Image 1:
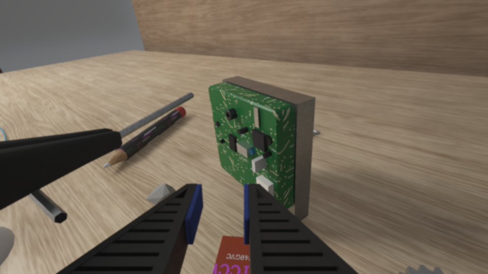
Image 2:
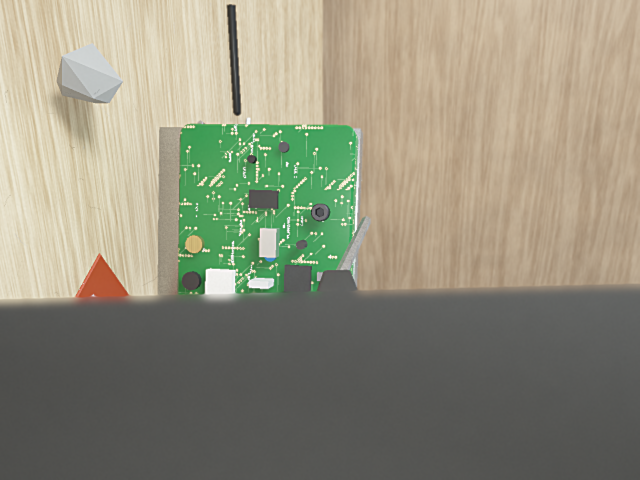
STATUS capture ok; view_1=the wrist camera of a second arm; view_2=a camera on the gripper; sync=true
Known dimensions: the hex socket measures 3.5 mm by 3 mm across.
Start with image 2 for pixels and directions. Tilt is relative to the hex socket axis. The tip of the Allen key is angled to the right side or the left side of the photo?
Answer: It is angled to the right side.
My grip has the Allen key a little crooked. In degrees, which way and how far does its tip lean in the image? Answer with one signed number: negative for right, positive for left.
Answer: -6.0°
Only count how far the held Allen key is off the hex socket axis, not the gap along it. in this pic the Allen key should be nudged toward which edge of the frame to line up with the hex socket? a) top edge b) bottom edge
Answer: a
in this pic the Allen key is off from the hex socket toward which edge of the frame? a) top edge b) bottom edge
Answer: b
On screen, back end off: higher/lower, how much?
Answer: Lower, 20.0°
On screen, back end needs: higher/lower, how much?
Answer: Higher, 20.0°
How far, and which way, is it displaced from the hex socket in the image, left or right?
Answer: 18.4 mm right
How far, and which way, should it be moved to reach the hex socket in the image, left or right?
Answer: 18.4 mm left
